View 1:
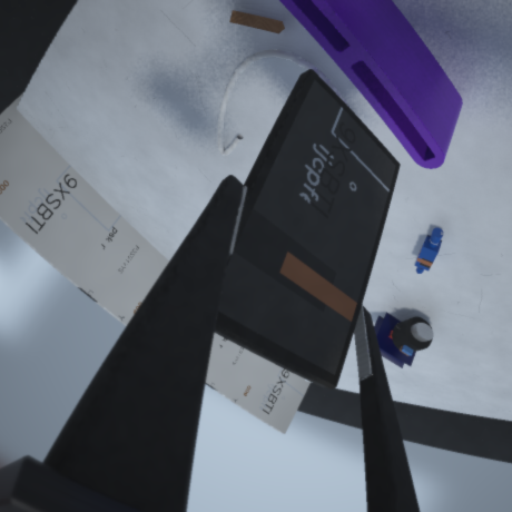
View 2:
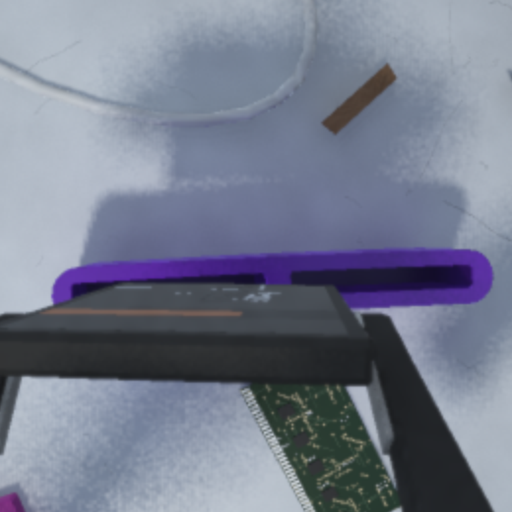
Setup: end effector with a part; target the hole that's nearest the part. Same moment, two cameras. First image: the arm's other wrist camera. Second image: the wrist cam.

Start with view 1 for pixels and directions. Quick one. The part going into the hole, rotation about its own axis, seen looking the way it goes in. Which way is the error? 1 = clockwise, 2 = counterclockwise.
1
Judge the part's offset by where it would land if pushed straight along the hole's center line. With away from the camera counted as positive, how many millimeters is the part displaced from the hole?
-9.1 mm
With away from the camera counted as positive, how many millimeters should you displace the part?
9.1 mm
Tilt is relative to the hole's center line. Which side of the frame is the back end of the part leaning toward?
Right
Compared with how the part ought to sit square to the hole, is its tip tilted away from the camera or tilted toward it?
Toward it
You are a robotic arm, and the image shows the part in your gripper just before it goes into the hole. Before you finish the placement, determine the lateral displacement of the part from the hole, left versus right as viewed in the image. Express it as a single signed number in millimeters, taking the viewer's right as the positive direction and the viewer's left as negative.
-15.0 mm
